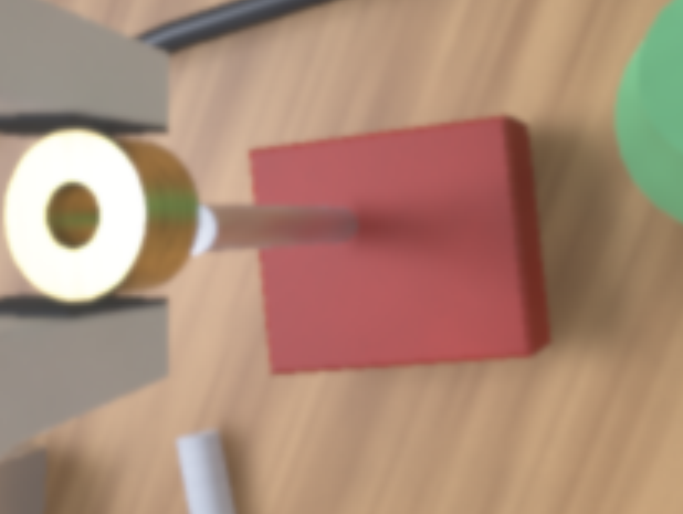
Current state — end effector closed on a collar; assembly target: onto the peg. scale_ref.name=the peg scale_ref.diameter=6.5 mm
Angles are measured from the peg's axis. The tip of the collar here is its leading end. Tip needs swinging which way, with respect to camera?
Away from the camera.
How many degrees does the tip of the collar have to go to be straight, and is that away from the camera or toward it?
5°, away from the camera
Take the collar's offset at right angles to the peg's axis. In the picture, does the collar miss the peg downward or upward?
It misses upward in the picture.
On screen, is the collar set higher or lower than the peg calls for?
higher
